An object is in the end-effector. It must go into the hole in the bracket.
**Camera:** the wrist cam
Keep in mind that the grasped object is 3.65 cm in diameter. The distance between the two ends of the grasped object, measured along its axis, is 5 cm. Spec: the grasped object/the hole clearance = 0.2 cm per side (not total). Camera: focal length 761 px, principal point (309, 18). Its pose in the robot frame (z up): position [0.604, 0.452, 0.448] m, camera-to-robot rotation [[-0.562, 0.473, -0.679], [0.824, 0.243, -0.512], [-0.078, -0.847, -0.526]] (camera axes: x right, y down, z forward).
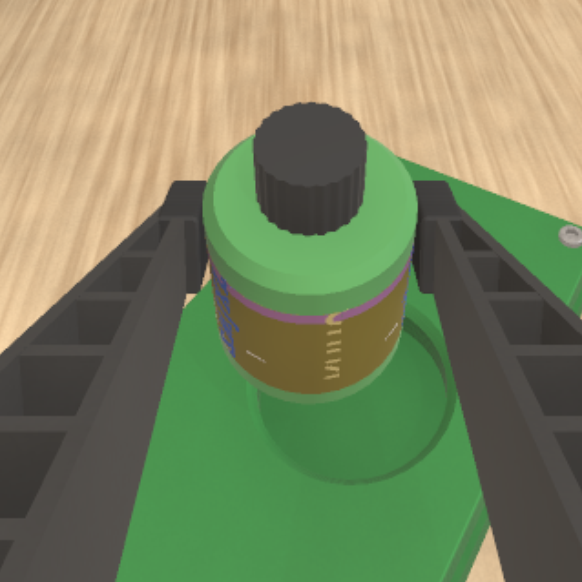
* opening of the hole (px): (350, 375)
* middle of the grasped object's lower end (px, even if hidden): (309, 316)
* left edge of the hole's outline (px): (255, 385)
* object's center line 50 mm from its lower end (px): (309, 143)
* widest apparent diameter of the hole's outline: 192 px
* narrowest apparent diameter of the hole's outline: 177 px
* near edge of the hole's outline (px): (362, 473)
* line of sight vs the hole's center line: 33.0°
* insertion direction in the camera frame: [0.08, 0.85, 0.53]
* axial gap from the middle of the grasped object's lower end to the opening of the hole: 19 mm
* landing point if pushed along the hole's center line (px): (316, 373)
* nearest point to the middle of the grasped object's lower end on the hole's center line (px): (345, 317)
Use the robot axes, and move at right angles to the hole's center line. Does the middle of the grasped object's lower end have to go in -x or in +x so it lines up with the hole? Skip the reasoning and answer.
-x
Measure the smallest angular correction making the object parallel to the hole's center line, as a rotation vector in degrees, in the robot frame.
[7, -2, 0]
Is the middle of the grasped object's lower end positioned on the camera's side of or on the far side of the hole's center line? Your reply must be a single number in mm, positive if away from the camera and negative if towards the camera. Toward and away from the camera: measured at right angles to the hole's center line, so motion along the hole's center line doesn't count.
1
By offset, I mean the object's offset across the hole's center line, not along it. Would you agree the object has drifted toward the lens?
No
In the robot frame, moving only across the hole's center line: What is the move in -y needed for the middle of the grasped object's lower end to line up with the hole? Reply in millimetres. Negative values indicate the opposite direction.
-6
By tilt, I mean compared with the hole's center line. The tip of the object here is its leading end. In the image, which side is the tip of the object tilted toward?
Left
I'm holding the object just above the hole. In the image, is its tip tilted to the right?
No
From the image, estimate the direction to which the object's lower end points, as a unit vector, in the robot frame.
[-0.04, -0.12, -0.99]
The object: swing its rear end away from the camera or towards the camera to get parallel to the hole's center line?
away
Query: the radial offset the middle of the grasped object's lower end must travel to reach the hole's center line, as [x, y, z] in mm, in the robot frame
[-3.4, 6.3, 0.0]
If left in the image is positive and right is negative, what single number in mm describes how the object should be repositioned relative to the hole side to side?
-7 mm
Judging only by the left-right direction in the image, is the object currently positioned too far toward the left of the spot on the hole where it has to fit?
Yes
